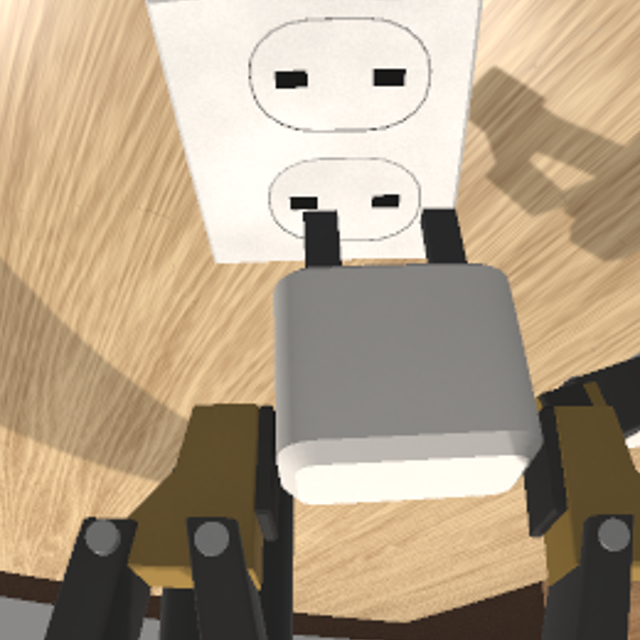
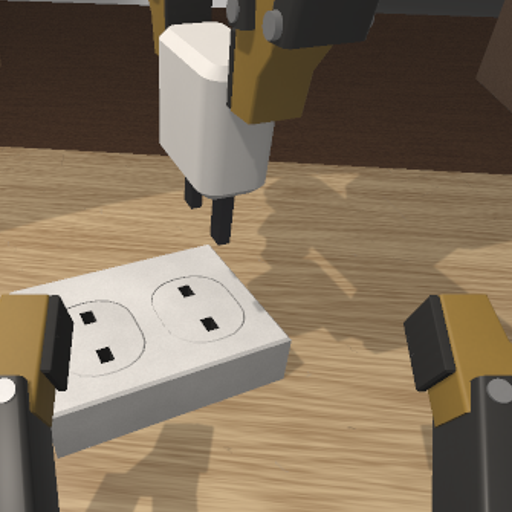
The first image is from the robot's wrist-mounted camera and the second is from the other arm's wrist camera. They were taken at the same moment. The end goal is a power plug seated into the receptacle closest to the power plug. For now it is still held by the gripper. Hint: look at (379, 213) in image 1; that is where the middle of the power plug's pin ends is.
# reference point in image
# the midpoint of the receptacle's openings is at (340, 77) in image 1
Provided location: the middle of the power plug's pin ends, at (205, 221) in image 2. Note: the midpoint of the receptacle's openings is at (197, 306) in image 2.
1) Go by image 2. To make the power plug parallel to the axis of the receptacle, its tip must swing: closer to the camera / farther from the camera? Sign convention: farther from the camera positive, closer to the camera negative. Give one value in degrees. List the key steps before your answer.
If it were straight, the power plug would be seen about 60° from end-on
It's seen about 57° from end-on
Its rear end leans 60 - 57 = 3° closer to the camera, so its tip points farther from the camera
So: -3
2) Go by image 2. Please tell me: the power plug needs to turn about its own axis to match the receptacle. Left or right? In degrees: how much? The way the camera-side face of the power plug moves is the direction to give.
Right, 2°
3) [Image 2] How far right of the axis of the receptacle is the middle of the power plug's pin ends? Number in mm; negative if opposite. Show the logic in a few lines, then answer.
Tip at (205, 221), receptacle at (197, 306)
Gap along the axis ≈ 42.7 mm
Pushed straight in, it lands at (201, 318)
Its miss has a component of 4.8 px right
Scale that way ≈ 2.54 px/mm
Offset = 4.8 / 2.54 = 1.9 mm
So: 1.9
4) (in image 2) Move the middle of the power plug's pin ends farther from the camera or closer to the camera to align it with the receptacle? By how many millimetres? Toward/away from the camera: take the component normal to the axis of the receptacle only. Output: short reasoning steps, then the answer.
Image 2: tip at (205, 221), receptacle at (197, 306)
Image 1: tip at (379, 213), receptacle at (340, 77)
Let g be the gap along the axis, d the offset away from image 2's camera, and s the offset to the right in image 2
s ≈ 1.9 mm
In image 2 it looks 28.2 mm out along the axis: 0.76 g + 0.65 d = 28.2
In image 1 it looks 7.0 mm across the axis (right is positive): -0.9 d + 0.43 s = 7.0
Solving: g = 43.0 mm, d = -6.9 mm
So: Farther, 6.9 mm
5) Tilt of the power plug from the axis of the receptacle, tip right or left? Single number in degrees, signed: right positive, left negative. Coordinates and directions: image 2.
-1
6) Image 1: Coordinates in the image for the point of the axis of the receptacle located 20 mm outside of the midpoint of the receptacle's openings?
(340, 132)
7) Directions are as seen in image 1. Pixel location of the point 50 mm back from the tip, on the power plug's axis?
(408, 460)
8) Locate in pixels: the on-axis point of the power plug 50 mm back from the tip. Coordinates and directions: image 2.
(216, 56)
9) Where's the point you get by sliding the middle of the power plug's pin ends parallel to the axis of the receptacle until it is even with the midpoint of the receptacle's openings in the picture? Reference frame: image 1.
(371, 82)
